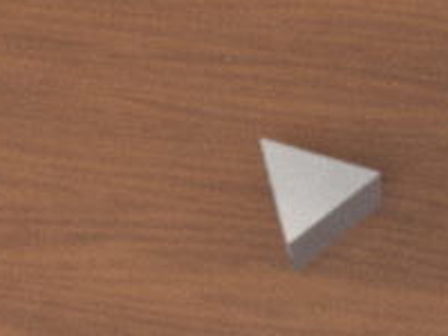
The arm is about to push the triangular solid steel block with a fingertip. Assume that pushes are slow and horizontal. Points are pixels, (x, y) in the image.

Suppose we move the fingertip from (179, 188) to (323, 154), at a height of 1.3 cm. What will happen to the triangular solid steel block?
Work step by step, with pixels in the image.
In the image, it goes mostly right.
The center of mass is at (311, 199).
The push's line passes above the center of mass.
Pushing right, above the center of mass, turns it clockwise.
Answer: It slides, and turns clockwise by about 50° (seen from above).
